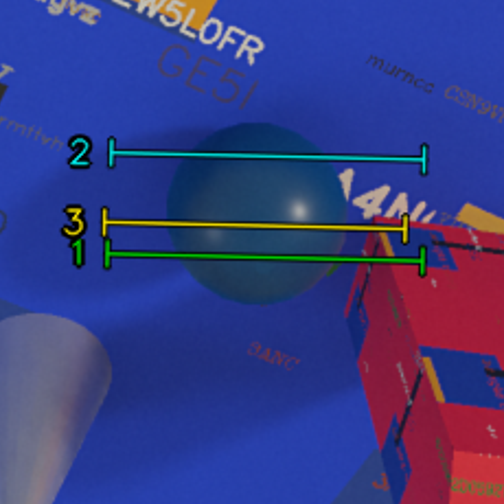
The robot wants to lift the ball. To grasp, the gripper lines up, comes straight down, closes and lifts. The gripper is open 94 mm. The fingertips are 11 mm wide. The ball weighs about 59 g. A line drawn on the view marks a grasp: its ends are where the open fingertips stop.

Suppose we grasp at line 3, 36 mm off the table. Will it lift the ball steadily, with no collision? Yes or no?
Yes
